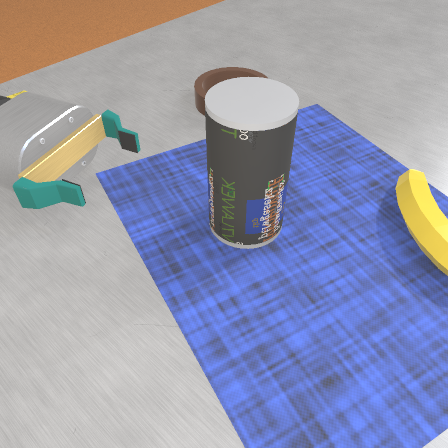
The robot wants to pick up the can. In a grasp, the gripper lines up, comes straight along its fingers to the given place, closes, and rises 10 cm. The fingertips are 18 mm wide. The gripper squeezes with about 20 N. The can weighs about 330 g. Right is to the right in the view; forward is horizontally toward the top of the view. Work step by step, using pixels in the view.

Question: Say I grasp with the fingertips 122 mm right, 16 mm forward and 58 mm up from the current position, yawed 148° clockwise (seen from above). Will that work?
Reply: Open fingertips: [258, 69] and [276, 116]
Their height above the table: 119 mm
Way in: a finger hits the can at [293, 112].
Answer: No
